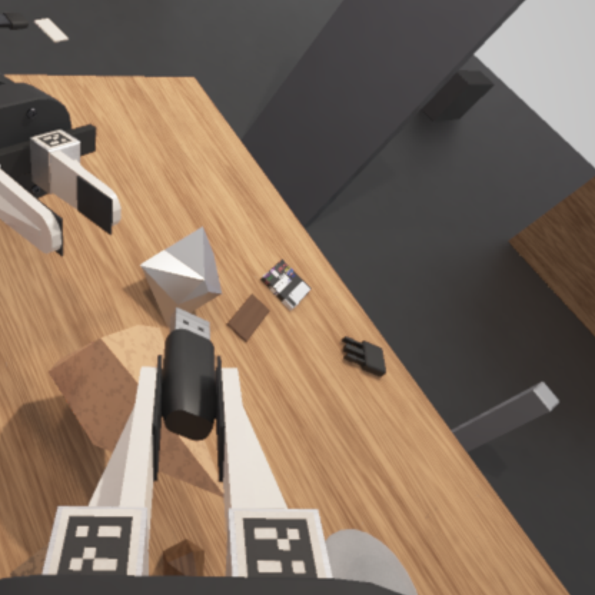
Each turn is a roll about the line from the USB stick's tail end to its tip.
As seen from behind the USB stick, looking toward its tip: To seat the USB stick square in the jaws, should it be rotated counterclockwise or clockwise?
counterclockwise
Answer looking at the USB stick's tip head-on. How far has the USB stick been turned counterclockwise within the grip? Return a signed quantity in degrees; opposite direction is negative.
28
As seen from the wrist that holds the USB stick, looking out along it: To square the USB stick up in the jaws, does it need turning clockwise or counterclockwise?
counterclockwise
